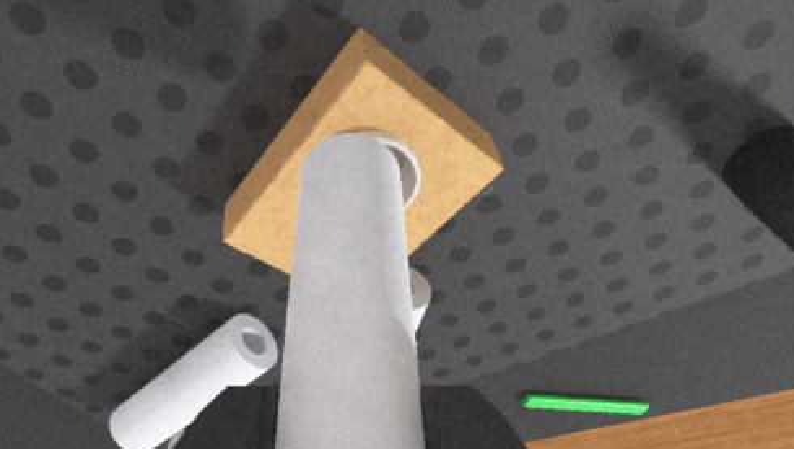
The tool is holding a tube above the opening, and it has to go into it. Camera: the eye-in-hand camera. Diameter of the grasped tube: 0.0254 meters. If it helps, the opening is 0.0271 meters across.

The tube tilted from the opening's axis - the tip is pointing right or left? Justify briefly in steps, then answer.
Tip at (349, 179)
50 mm back along its center line: (349, 327)
If it were straight, that would be at (369, 328)
The difference has a component of 19.0 px left
At about 4.99 px/mm, that's 19.0 / 4.99 = 3.8 mm
Its back end leans asin(3.8 / 50) = 4° that way, so its tip points right
So: Right

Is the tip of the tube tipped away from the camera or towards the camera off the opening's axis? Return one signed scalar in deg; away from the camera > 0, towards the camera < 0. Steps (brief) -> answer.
If it were straight, the tube would be seen about 36° from end-on
It's seen about 35° from end-on
Its back end leans 36 - 35 = 1° towards the camera, so its tip points away from the camera
So: +1

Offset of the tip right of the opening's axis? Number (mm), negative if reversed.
-5.3

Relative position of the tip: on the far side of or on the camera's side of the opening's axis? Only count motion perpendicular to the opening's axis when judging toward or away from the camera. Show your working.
Tip at (349, 179), opening at (370, 184)
Gap along the axis ≈ 17.6 mm
Pushed straight in, it lands at (344, 140)
Its miss has a component of 47.8 px towards the camera
Scale that way ≈ 3.07 px/mm
Offset = 47.8 / 3.07 = 15.6 mm
So: Camera's side
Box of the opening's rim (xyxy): [323, 142, 416, 221]
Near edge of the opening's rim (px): (364, 143)
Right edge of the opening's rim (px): (416, 176)
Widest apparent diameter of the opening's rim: 93 px
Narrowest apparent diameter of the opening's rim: 77 px
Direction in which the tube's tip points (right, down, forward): [0.00, -0.77, 0.63]
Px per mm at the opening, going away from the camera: 2.9
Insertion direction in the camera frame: [-0.08, -0.78, 0.62]
